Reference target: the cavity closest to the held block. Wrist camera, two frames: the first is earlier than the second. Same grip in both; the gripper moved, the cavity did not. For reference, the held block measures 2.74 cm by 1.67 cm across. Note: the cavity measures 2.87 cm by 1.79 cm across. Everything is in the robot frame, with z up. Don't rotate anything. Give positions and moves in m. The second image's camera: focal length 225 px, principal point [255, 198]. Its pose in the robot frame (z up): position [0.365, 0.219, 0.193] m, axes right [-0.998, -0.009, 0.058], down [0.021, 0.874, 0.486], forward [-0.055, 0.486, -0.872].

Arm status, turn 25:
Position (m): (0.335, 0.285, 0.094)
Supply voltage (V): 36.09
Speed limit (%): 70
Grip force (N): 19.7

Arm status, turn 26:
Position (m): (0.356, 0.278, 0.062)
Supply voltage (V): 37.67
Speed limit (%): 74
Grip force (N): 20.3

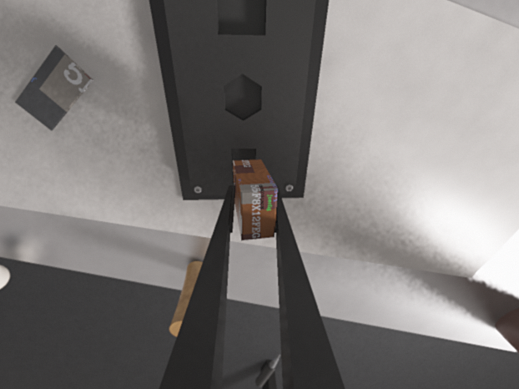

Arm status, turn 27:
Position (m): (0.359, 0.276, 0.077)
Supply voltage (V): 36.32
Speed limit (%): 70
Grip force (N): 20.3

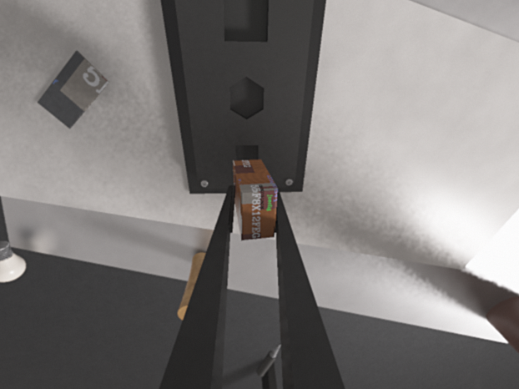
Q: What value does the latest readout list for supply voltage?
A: 36.32 V
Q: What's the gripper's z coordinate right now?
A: 0.077 m
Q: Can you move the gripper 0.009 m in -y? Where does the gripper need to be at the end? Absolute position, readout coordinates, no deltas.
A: (0.359, 0.267, 0.077)
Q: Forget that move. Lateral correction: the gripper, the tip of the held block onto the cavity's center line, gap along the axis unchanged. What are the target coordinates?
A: (0.358, 0.282, 0.077)
